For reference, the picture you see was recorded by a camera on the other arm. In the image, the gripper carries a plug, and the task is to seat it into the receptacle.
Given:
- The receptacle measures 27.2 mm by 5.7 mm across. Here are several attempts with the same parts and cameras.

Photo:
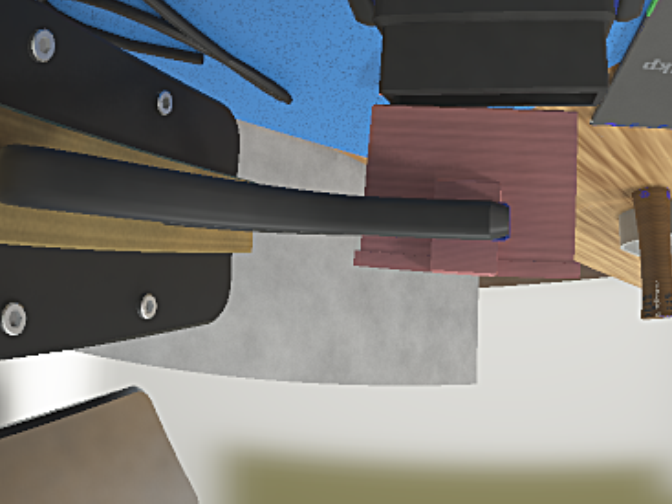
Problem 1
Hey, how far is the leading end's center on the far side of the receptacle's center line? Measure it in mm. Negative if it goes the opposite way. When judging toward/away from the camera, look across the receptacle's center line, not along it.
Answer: +0.3
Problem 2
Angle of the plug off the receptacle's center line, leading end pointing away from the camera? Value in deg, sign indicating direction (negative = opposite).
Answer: 0
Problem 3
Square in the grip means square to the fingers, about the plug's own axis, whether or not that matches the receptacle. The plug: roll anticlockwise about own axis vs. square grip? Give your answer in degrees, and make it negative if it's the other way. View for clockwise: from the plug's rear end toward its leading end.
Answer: 0
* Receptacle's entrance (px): [494, 99]

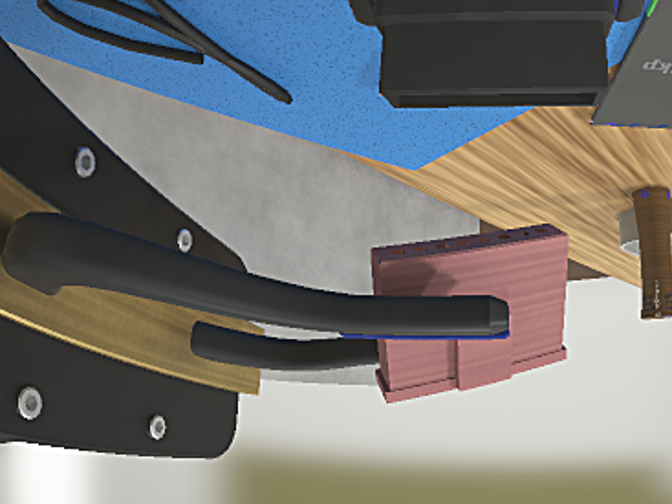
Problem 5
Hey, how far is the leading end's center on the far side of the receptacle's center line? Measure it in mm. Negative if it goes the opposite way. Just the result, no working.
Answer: +3.0
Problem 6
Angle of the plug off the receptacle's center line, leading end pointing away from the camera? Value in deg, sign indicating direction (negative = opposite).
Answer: -21
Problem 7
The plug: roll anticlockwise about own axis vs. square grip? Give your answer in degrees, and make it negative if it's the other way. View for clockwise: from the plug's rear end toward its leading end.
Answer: -30
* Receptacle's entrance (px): [494, 99]

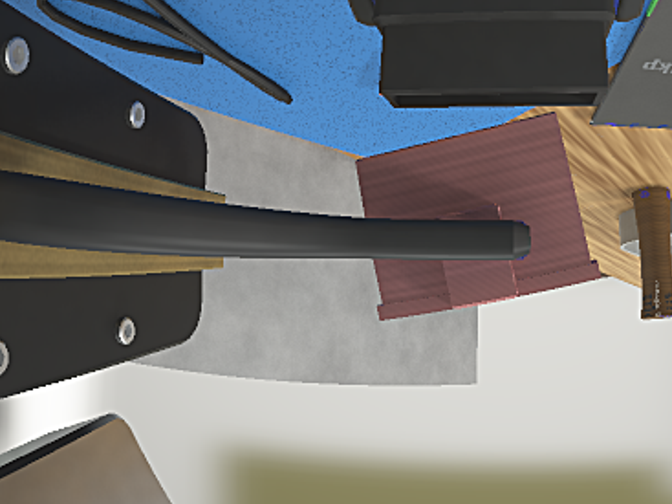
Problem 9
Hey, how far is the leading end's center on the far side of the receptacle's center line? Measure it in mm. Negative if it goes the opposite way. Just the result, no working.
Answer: 0.0
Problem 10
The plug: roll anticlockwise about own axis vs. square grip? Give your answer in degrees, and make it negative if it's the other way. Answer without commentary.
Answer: +13
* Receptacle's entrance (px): [494, 99]

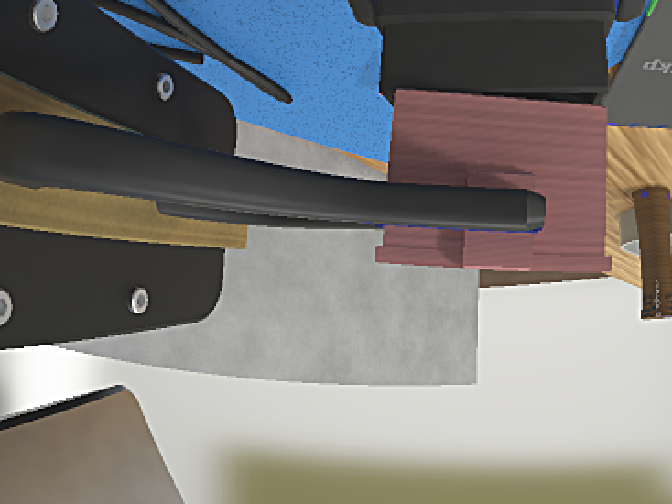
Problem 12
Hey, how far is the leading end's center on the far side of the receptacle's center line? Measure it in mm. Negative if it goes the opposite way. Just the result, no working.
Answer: -2.1
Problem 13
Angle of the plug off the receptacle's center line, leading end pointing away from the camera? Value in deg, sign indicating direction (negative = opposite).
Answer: +1
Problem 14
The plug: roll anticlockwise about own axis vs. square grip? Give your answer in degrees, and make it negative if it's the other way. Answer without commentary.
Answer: -8
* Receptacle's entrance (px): [494, 99]

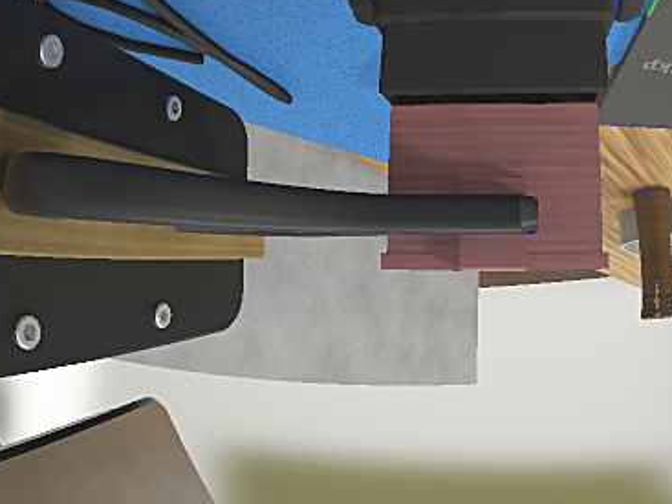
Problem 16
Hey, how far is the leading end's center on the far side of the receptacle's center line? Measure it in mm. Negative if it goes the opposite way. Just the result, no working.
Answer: 0.0
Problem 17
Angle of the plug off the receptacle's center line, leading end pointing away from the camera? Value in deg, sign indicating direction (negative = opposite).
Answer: 0
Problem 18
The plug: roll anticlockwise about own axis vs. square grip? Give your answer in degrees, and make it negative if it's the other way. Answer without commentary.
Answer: 0
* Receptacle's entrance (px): [494, 99]

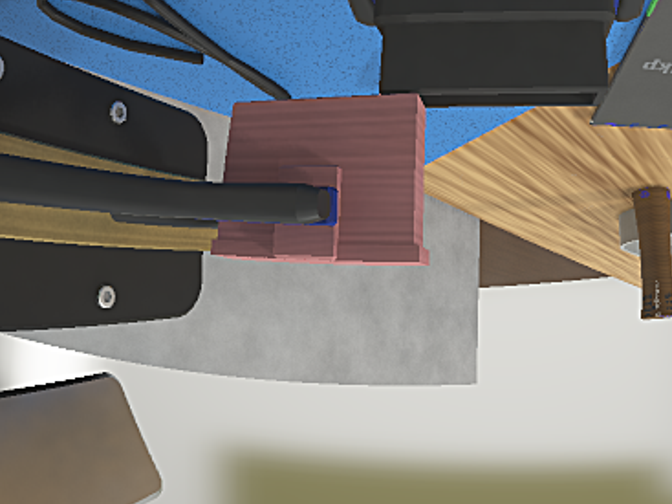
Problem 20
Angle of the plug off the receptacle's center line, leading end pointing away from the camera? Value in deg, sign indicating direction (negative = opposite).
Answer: +7
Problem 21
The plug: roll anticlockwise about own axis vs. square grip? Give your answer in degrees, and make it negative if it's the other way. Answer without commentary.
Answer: -6
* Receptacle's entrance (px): [494, 99]

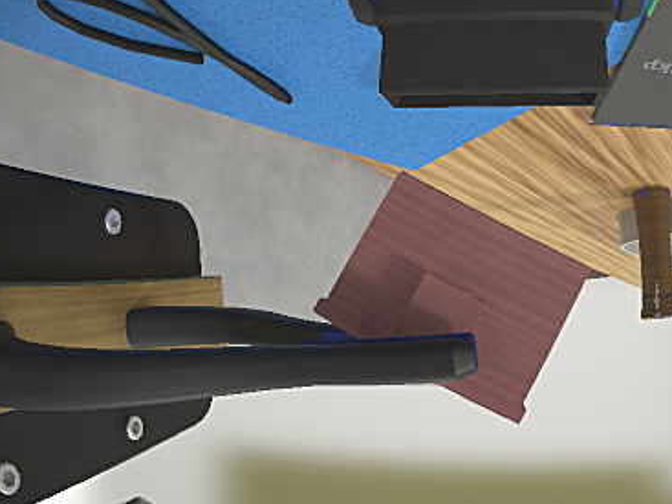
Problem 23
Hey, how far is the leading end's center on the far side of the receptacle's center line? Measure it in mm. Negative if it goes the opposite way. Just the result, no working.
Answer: 0.0
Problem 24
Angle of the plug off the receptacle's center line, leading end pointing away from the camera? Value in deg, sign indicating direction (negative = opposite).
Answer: +9
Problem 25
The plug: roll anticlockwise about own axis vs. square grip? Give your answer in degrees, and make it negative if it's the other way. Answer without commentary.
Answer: +2
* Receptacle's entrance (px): [494, 99]

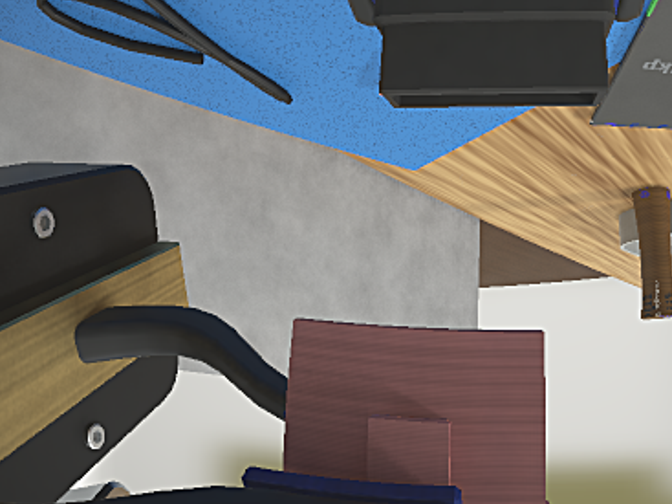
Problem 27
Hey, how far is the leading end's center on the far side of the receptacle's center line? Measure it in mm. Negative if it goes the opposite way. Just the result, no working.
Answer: -10.0
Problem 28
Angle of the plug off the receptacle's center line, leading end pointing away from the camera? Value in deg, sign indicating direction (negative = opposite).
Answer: +17
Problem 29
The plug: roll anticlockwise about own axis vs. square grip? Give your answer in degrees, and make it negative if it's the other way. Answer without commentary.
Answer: +1
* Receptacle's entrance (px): [494, 99]
